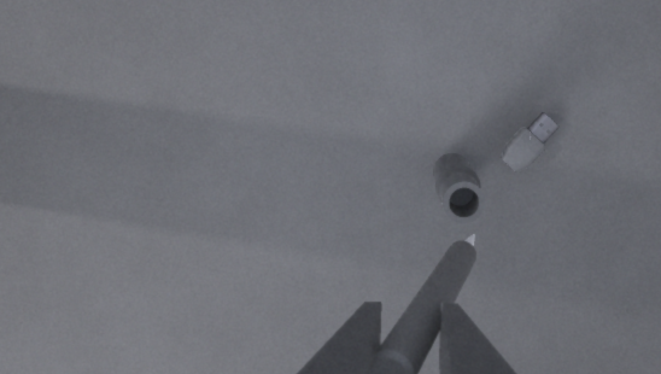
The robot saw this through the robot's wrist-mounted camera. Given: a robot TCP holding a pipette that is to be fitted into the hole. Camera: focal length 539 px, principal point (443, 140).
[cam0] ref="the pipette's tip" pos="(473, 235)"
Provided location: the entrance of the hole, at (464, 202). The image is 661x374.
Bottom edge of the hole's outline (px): (464, 217)
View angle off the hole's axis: 13°
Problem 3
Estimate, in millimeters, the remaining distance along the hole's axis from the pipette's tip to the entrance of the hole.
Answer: Can't tell exactly from nearly end-on: roughly 0 to 5 mm. A look from the side would settle it.
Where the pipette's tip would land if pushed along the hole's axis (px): (473, 234)
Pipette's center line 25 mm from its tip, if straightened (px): (482, 258)
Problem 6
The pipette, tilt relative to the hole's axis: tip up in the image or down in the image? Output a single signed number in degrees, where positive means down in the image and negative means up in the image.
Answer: -2
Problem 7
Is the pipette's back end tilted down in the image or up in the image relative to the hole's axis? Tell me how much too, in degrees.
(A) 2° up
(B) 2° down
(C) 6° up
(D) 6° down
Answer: B
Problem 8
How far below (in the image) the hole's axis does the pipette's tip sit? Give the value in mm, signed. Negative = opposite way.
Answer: +11
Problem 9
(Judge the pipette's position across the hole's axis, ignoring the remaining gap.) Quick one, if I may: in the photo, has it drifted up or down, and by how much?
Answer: Down, 11 mm
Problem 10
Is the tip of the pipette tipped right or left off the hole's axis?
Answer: Right
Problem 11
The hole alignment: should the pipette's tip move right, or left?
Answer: Left
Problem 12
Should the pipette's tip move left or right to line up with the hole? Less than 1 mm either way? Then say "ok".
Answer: Left
